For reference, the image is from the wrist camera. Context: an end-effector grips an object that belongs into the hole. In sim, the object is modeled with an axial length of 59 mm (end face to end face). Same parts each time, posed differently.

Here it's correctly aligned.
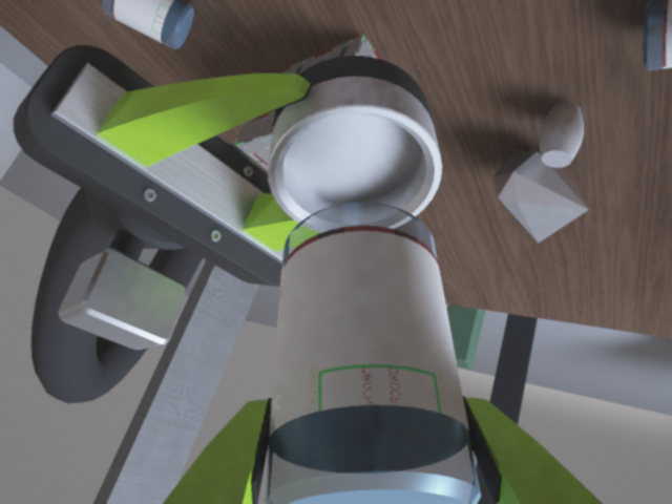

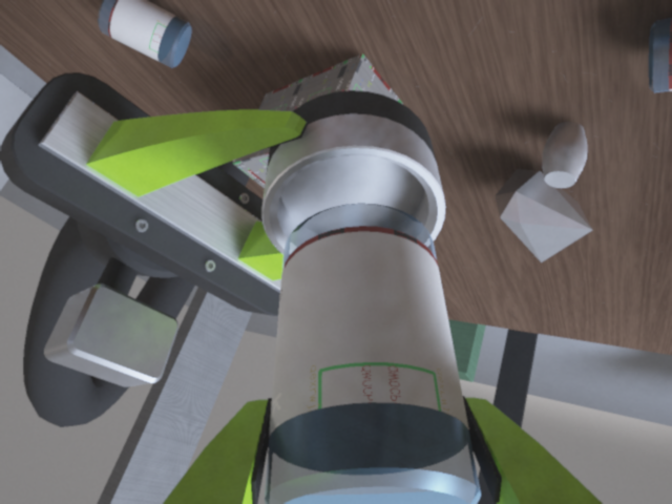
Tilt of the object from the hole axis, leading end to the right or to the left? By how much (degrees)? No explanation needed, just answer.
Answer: 0°
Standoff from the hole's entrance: 12 mm

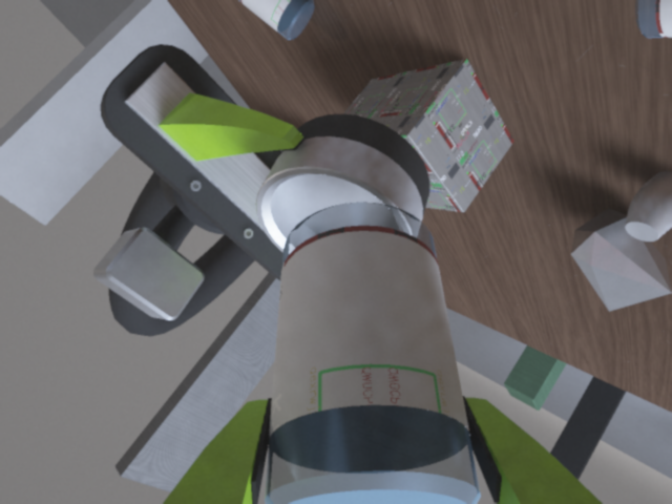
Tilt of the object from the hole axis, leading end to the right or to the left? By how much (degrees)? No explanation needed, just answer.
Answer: 18° left
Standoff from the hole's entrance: 15 mm

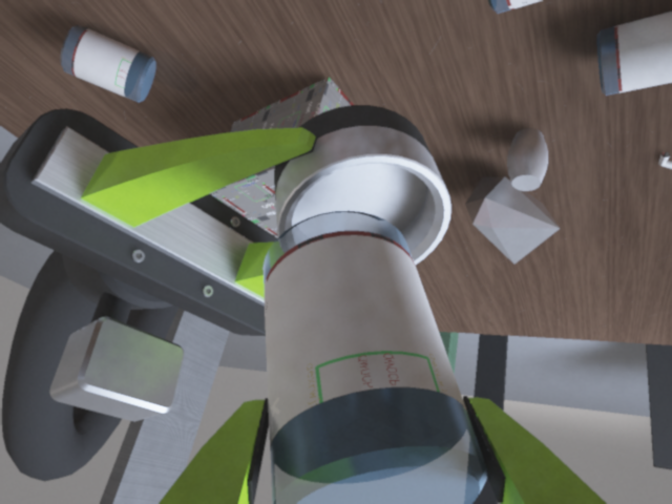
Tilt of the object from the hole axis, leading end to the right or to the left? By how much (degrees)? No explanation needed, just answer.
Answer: 1° left
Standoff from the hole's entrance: 13 mm

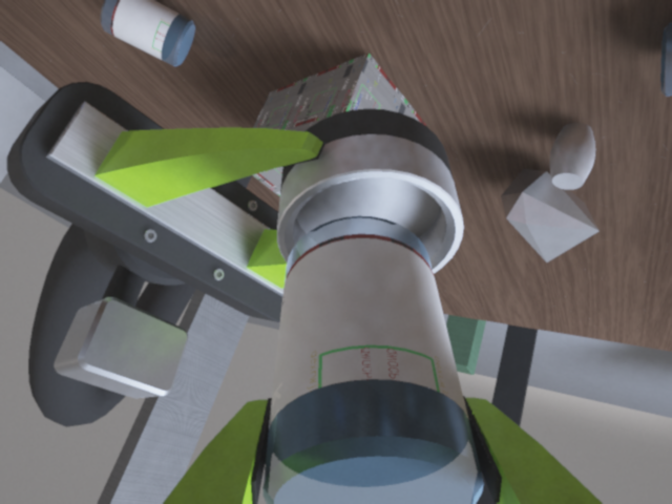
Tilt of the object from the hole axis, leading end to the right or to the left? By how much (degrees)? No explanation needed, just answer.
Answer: 1° left
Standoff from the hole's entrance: 7 mm

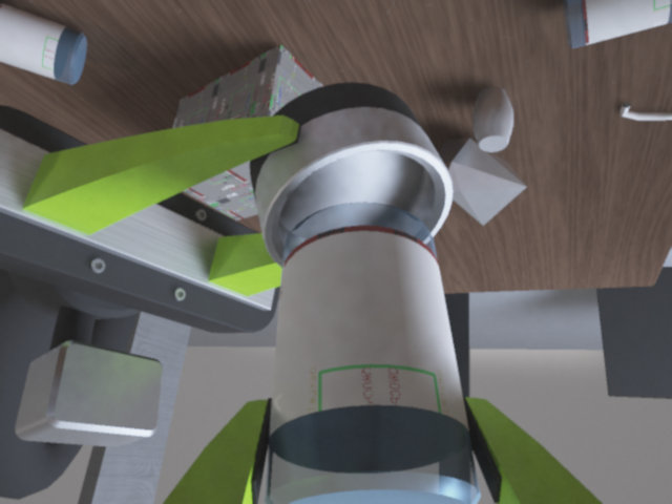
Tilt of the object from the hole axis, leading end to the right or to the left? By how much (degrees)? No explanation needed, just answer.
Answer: 13° right
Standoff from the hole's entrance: 5 mm

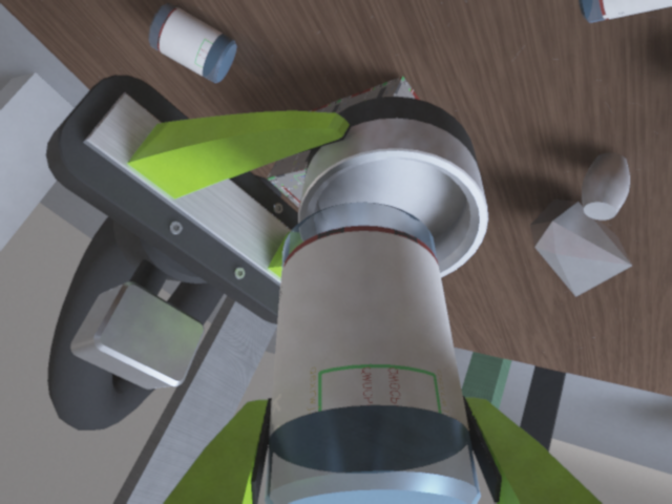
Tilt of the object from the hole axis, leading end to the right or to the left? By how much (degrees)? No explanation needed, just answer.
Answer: 4° left
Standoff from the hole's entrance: 8 mm

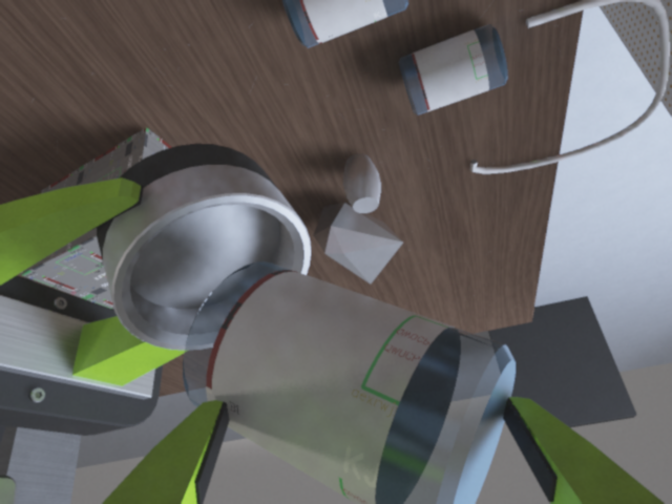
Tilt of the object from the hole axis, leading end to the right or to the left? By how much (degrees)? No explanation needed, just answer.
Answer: 30° left
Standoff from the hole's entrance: 12 mm
